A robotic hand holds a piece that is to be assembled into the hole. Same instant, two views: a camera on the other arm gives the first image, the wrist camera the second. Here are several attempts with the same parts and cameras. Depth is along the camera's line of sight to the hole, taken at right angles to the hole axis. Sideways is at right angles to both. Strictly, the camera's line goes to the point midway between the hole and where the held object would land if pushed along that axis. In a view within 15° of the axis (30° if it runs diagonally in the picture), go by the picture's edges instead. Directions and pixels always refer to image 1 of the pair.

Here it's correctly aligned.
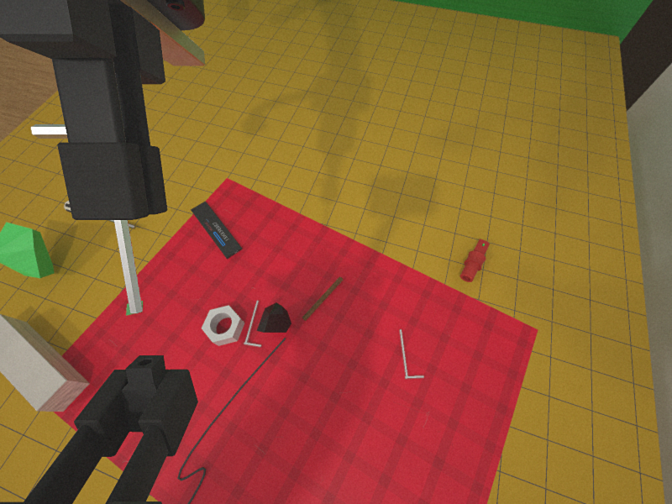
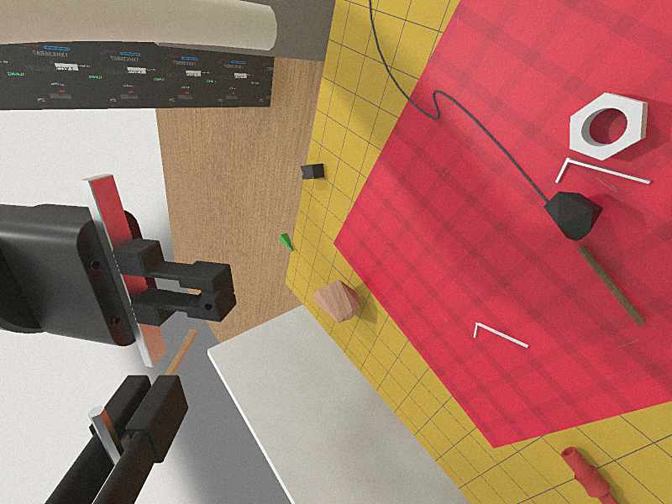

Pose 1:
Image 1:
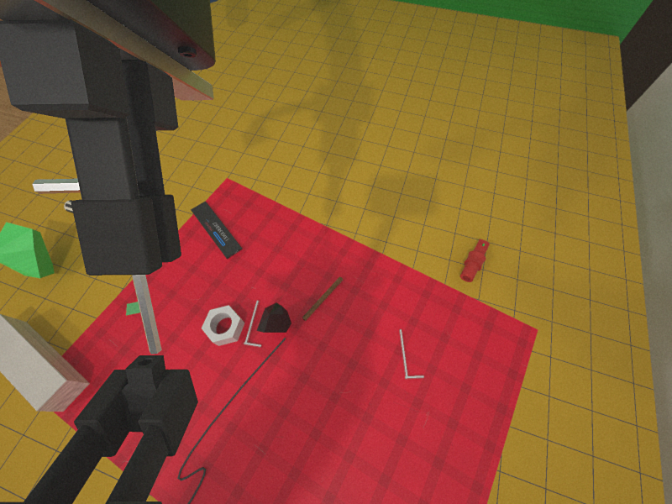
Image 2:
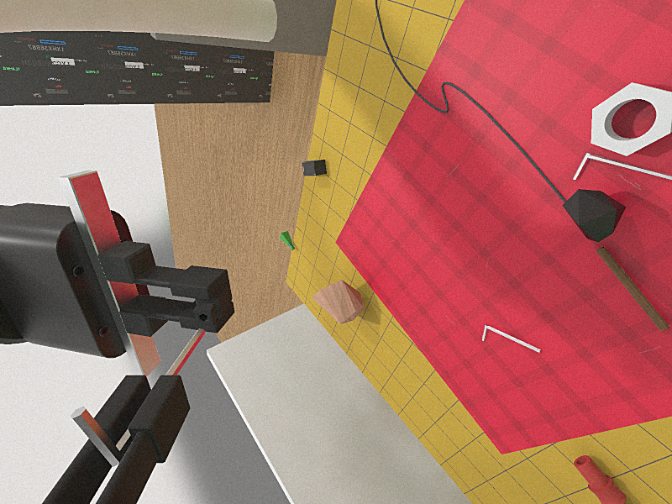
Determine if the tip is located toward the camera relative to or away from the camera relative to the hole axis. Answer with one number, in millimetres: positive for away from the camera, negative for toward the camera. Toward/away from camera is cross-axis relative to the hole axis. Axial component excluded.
-2

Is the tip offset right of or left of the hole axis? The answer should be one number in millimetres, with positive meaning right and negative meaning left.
+3

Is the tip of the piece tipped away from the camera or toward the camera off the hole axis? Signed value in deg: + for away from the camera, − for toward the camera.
+4

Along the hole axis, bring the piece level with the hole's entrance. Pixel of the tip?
(157, 361)

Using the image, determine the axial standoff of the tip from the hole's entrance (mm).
4 mm

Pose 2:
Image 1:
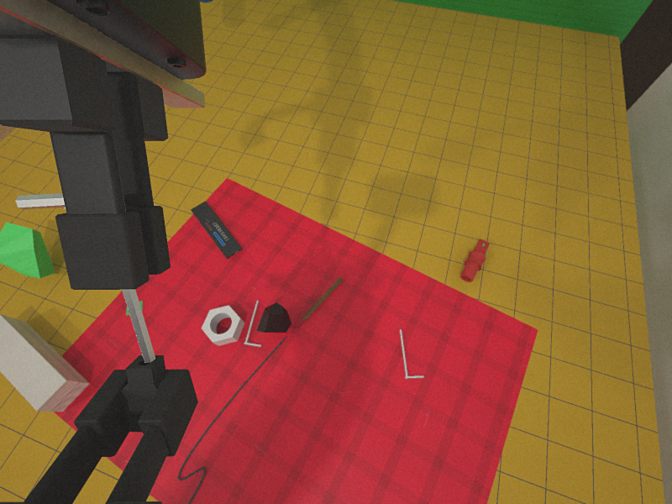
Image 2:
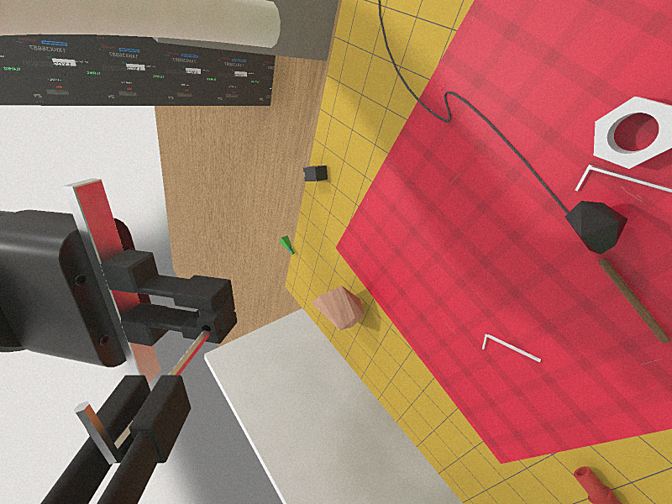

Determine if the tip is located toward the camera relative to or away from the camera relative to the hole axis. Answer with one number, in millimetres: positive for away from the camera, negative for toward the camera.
-1

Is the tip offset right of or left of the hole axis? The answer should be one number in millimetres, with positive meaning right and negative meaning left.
+1

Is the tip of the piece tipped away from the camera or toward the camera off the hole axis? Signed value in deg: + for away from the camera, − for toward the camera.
+6

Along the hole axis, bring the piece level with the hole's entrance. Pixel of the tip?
(150, 361)

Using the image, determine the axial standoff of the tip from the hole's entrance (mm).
1 mm

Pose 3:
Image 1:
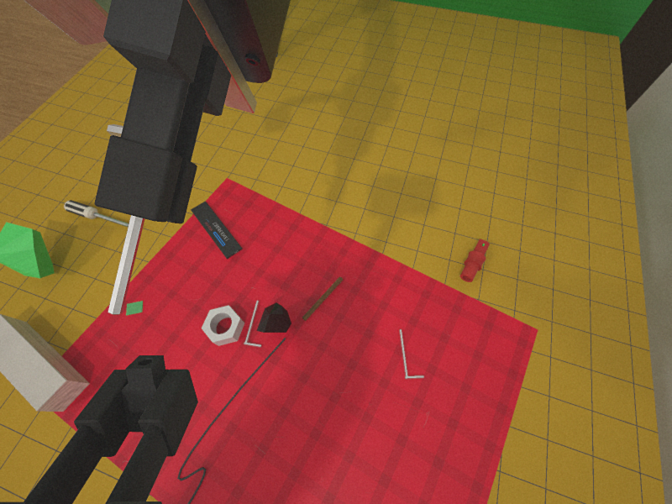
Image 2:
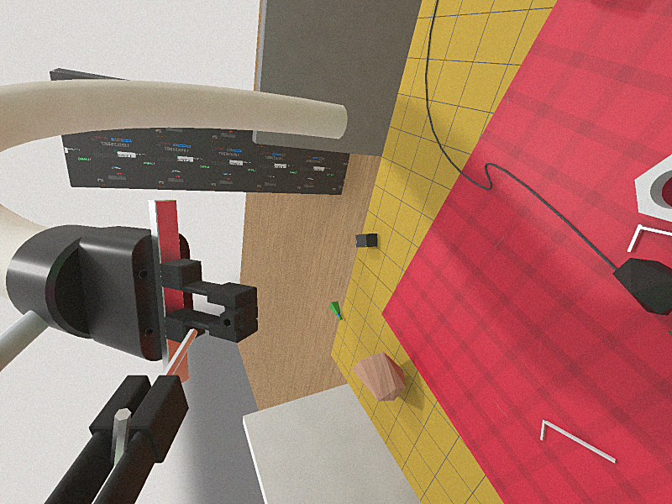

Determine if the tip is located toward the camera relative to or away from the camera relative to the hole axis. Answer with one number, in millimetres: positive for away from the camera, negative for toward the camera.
-1

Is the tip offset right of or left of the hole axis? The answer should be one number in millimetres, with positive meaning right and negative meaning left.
-5

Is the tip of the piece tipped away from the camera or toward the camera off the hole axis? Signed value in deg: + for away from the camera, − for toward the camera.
-1

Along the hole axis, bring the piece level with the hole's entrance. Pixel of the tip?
(125, 369)

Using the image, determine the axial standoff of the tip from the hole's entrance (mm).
19 mm

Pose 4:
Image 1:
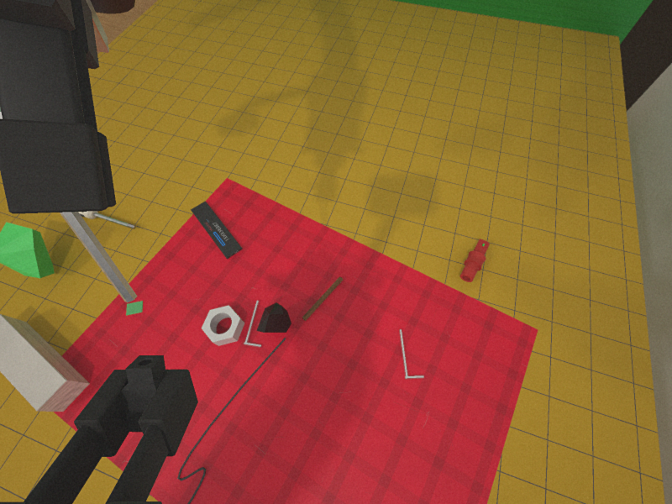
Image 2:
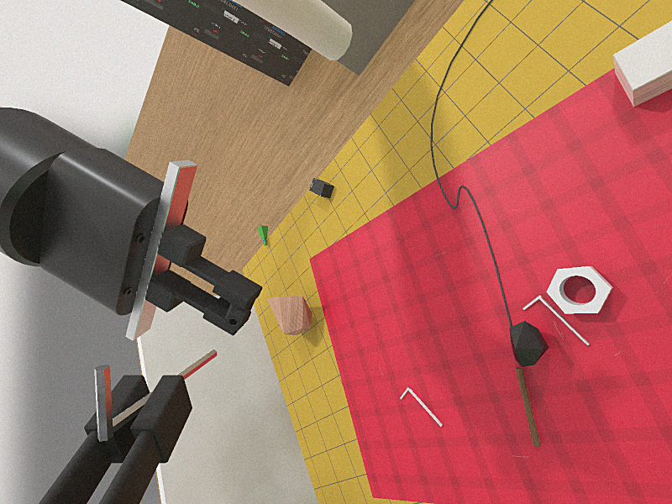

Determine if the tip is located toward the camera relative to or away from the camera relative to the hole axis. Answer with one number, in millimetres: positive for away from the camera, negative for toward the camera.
-1

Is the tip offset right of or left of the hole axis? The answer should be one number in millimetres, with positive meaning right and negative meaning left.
-1

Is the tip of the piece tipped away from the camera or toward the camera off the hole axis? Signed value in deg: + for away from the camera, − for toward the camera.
+7

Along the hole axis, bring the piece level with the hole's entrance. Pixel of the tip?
(142, 363)

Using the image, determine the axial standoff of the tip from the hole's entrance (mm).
22 mm

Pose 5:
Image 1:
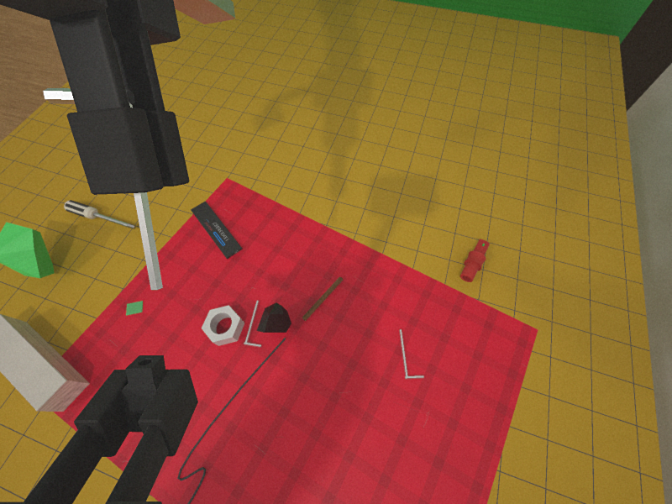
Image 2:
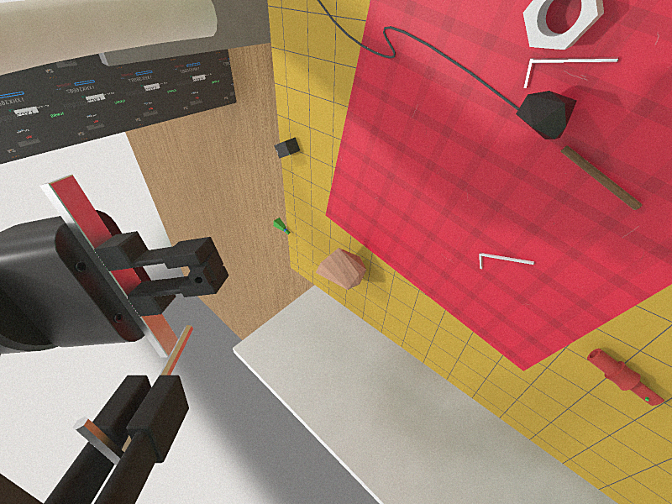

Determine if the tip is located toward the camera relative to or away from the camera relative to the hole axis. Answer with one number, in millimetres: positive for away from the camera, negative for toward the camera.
-4

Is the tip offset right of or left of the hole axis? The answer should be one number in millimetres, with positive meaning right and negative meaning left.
+6

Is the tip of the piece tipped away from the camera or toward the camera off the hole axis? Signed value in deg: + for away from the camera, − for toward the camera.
+4

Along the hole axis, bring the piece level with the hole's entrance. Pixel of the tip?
(167, 361)

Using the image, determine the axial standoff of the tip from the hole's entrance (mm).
25 mm
